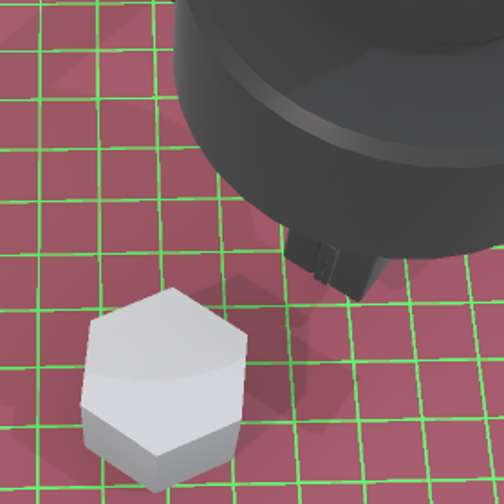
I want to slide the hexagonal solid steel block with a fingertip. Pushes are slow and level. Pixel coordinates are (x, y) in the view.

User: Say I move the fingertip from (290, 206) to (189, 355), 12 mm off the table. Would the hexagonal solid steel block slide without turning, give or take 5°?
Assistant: Yes.
